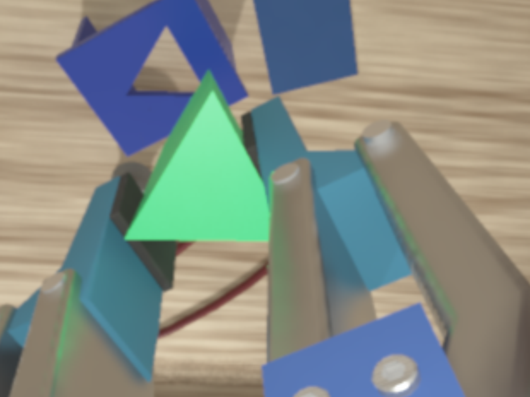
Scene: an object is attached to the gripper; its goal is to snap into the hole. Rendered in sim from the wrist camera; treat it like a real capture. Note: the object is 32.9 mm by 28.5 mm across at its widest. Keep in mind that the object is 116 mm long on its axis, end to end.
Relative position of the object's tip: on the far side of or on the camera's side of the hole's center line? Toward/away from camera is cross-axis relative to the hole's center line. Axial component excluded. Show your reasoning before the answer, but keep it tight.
Leading end at (207, 121), hole at (167, 73)
Gap along the axis ≈ 29.5 mm
Pushed straight in, it lands at (204, 87)
Its miss has a component of 13.5 px away from the camera
Scale that way ≈ 2.3 px/mm
Offset = 13.5 / 2.3 = 5.9 mm
Final answer: Far side

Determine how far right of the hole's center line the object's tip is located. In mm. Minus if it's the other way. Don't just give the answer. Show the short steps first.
Leading end at (207, 121), hole at (167, 73)
Gap along the axis ≈ 29.5 mm
Pushed straight in, it lands at (204, 87)
Its miss has a component of 37.7 px right
Scale that way ≈ 2.46 px/mm
Offset = 37.7 / 2.46 = 15.3 mm
Final answer: 15.3

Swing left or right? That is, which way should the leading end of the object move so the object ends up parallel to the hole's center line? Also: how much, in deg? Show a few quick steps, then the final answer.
Leading end at (207, 121)
50 mm back along its center line: (208, 141)
If it were straight, that would be at (213, 199)
The difference has a component of 5.0 px left
At about 3.33 px/mm, that's 5.0 / 3.33 = 1.5 mm
Its rear end leans asin(1.5 / 50) = 2° that way, so its leading end points right
Final answer: Left, 2°

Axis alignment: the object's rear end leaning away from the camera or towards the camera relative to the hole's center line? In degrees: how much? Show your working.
If it were straight, the object would be seen about 28° from end-on
It's seen about 7° from end-on
Its rear end leans 28 - 7 = 21° towards the camera, so its leading end points away from the camera
Final answer: Towards, 21°

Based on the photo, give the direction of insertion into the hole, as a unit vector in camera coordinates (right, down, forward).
[-0.06, -0.61, 0.79]

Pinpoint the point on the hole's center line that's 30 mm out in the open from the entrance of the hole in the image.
(165, 108)

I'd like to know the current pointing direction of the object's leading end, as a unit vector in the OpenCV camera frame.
[-0.04, -0.27, 0.96]
